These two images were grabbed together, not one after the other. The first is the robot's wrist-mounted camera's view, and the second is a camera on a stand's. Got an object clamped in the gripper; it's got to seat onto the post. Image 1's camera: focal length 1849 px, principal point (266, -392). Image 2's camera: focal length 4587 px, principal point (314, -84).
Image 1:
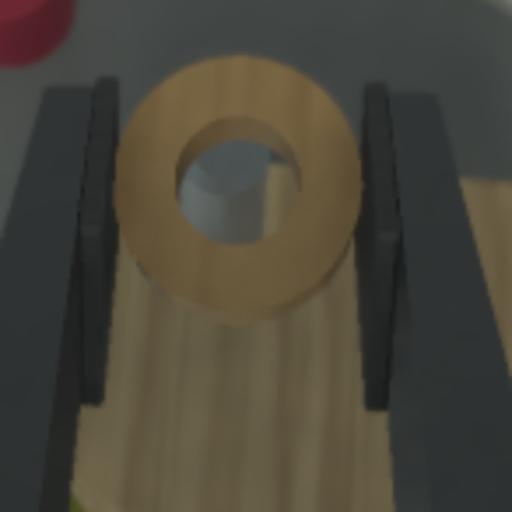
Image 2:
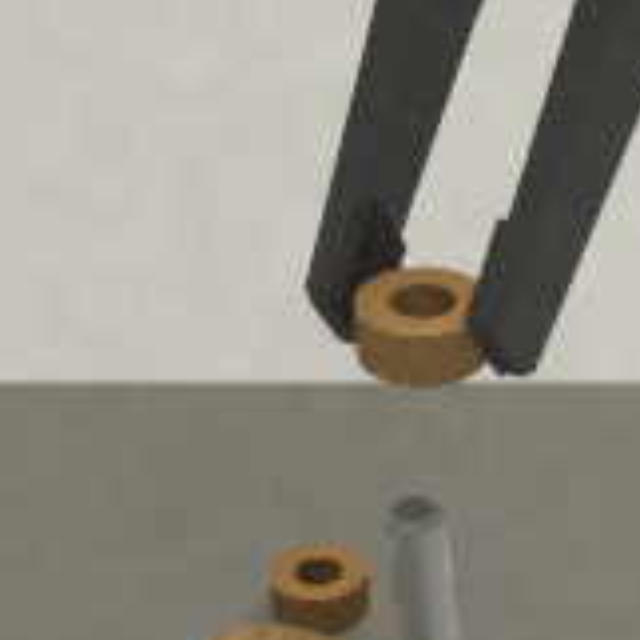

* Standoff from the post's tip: 19.8 mm
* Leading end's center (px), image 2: (423, 352)
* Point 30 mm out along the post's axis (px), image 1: (227, 28)
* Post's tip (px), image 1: (224, 145)
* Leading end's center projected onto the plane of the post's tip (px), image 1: (236, 263)
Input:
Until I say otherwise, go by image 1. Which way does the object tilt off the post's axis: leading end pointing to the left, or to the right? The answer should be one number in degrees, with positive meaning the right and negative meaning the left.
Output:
+2
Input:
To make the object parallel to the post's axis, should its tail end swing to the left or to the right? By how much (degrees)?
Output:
2° right
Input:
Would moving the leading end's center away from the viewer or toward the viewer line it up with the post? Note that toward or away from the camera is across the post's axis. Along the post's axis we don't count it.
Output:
Away
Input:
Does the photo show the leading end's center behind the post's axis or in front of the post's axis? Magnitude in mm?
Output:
10.9 mm in front
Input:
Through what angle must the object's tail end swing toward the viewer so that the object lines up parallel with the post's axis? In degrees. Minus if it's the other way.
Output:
-6
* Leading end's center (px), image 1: (239, 200)
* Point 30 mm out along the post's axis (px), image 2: (394, 340)
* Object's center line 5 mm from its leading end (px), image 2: (422, 322)
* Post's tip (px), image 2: (413, 509)
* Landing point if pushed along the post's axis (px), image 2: (435, 462)
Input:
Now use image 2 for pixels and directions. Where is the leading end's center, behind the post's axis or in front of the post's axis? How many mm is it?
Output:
10.3 mm behind
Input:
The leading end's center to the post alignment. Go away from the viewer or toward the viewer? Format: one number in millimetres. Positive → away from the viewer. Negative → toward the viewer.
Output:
-10.3
